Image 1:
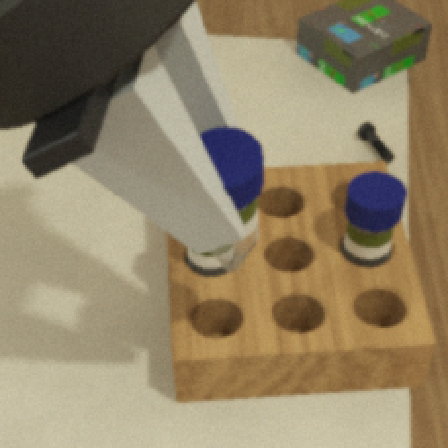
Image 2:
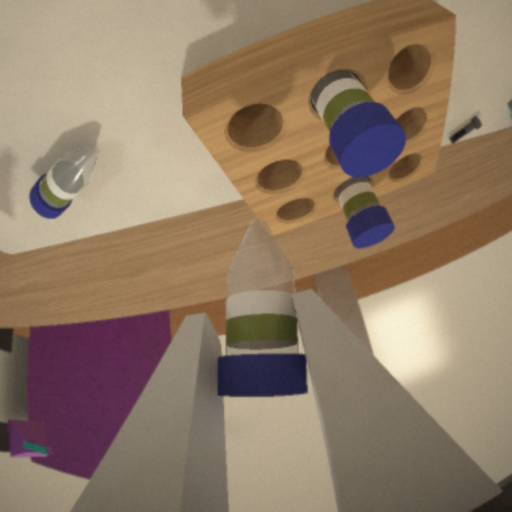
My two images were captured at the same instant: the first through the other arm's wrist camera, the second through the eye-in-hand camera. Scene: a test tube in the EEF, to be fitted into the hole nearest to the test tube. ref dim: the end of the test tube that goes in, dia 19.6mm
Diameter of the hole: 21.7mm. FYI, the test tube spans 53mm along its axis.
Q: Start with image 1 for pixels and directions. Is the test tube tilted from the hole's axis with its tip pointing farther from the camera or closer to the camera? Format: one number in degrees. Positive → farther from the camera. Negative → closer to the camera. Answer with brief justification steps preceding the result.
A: If it were straight, the test tube would be seen about 46° from end-on
It's seen about 37° from end-on
Its rear end leans 46 - 37 = 9° closer to the camera, so its tip points farther from the camera
=> 9
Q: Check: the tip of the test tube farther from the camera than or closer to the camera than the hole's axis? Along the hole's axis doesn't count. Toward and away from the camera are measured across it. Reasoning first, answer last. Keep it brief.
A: Image 1: tip at (232, 266), hole at (216, 315)
Image 2: tip at (258, 222), hole at (256, 129)
Let g be the gap along the axis, d the offset away from image 1's camera, and s the offset to the right in image 1
s ≈ 6.6 mm
In image 1 it looks 17.1 mm out along the axis: 0.68 g + 0.74 d - 0.01 s = 17.1
In image 2 it looks -8.3 mm across the axis (right is positive): 1.0 d + 0.06 s = -8.3
Solving: g = 34.7 mm, d = -8.7 mm
=> closer
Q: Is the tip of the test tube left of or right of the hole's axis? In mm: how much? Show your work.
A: Tip at (232, 266), hole at (216, 315)
Gap along the axis ≈ 34.9 mm
Pushed straight in, it lands at (232, 331)
Its miss has a component of 16.4 px right
Scale that way ≈ 2.48 px/mm
Offset = 16.4 / 2.48 = 6.6 mm
=> 6.6 mm right
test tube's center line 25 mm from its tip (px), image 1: (228, 220)
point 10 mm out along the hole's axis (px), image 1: (215, 298)
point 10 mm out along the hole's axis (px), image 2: (262, 147)
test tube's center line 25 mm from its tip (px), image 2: (261, 297)
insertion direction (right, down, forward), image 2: [-0.14, -0.78, 0.61]
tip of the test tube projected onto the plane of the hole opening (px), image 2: (240, 148)
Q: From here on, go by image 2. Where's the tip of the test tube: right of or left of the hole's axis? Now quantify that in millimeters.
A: 7.9 mm left
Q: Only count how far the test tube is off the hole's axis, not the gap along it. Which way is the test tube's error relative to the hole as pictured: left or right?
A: Left
